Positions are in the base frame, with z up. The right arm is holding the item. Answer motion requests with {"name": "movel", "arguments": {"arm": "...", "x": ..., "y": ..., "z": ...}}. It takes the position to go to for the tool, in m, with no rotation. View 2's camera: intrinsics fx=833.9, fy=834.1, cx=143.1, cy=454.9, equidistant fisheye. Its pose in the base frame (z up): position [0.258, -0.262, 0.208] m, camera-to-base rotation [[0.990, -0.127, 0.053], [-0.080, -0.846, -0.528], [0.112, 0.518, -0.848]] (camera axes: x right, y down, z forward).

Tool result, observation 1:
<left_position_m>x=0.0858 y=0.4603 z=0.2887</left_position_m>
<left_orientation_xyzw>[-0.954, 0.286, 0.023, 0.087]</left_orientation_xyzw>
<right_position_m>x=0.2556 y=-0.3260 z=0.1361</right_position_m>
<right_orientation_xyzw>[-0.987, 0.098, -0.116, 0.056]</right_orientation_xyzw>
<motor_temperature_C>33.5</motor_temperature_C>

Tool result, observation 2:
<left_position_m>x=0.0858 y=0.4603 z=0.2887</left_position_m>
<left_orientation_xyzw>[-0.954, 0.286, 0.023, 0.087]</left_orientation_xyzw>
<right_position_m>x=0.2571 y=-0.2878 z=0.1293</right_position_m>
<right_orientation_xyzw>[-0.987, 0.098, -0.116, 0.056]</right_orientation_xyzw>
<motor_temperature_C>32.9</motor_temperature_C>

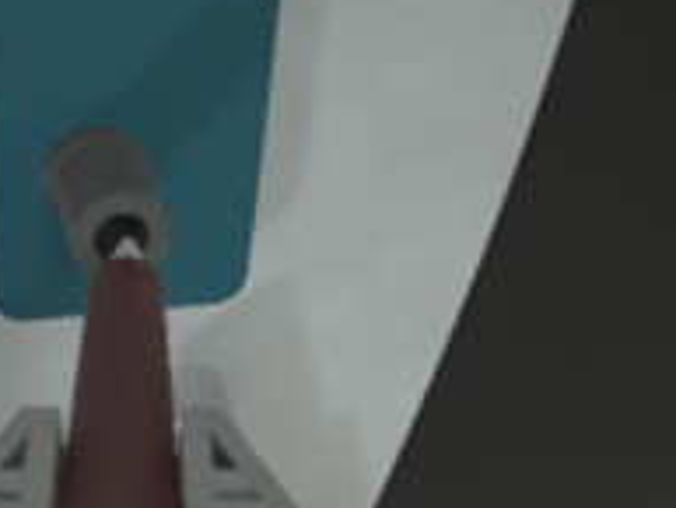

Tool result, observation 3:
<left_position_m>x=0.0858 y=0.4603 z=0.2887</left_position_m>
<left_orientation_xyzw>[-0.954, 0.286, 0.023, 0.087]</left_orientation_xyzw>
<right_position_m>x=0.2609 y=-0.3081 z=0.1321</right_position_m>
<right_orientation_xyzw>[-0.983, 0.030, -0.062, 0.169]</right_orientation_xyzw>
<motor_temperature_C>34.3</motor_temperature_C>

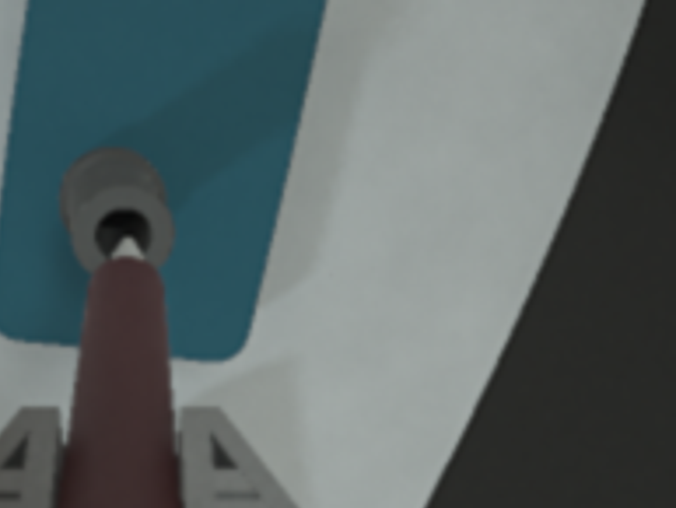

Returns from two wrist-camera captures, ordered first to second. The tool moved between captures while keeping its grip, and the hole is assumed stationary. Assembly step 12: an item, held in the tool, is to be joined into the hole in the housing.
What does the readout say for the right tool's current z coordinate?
0.1321 m
